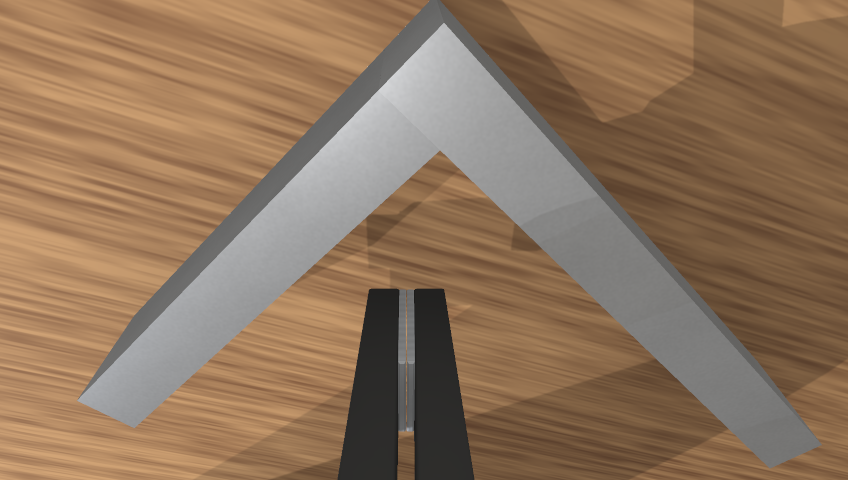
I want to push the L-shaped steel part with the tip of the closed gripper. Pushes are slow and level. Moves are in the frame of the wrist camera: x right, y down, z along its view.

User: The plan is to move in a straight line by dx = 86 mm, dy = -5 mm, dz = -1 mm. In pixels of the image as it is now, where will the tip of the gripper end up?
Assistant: (772, 301)

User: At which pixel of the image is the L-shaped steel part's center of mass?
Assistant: (477, 263)

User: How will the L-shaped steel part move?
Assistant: It slides, and turns counterclockwise by about 20° (seen from above).
